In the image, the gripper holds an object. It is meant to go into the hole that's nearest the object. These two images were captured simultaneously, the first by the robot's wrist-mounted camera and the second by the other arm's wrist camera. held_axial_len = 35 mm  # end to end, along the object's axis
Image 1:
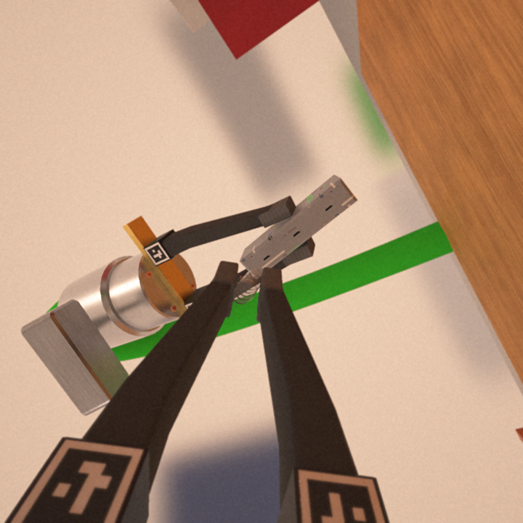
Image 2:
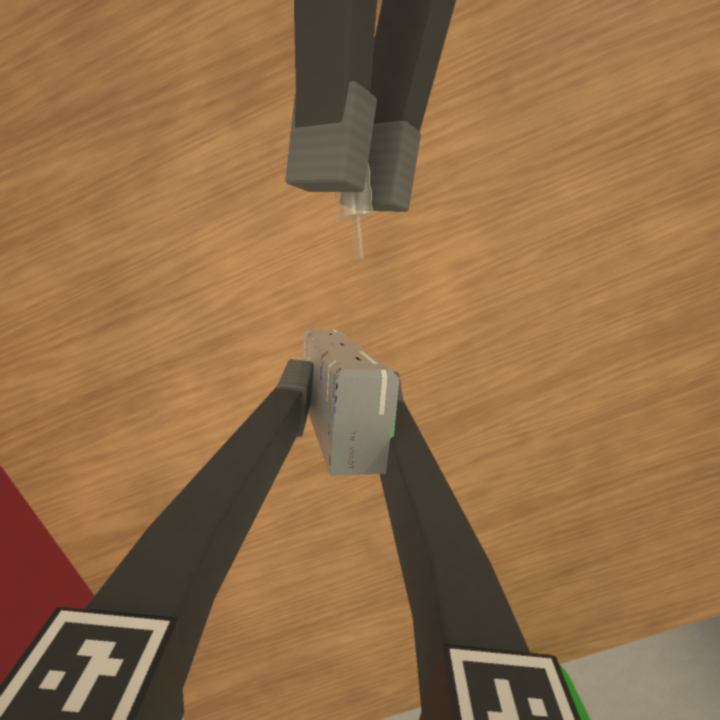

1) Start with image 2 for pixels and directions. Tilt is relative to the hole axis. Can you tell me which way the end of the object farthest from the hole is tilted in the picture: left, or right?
Left
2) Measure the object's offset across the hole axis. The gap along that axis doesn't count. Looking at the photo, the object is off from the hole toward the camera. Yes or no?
Yes
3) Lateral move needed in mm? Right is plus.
1.8 mm
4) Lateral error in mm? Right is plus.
-1.8 mm
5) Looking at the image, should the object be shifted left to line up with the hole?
No
